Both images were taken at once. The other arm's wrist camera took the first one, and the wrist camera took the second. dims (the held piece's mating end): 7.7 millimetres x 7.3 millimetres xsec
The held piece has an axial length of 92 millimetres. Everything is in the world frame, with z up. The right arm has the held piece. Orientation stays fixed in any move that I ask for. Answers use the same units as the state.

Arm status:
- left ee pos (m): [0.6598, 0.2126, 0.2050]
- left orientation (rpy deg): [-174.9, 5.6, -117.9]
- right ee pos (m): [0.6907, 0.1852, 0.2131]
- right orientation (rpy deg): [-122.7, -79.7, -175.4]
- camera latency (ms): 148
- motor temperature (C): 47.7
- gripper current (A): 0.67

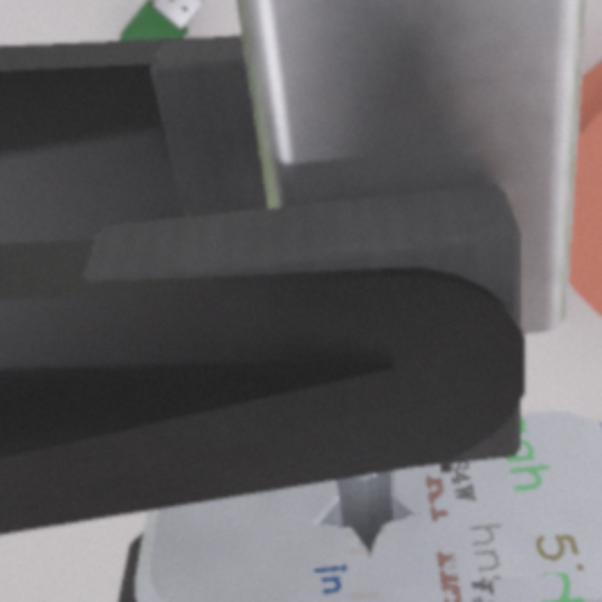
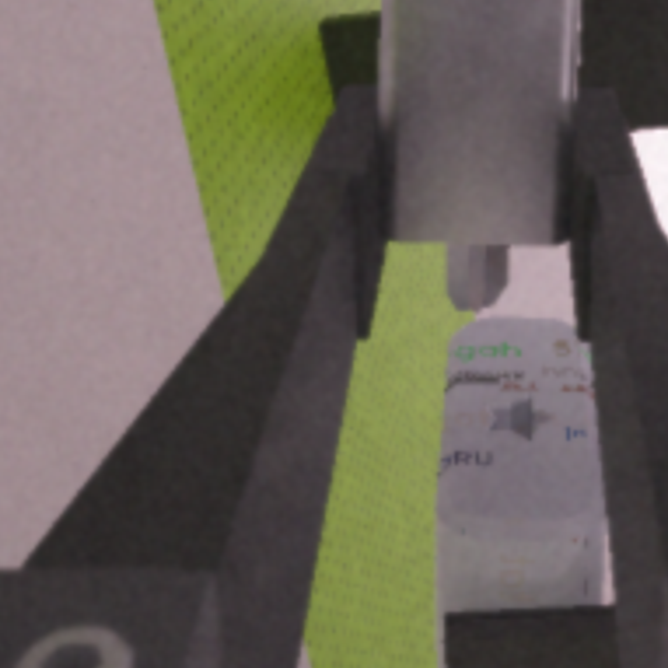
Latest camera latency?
148 ms
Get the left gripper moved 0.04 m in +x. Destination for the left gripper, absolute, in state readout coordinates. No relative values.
[0.6998, 0.2126, 0.2050]
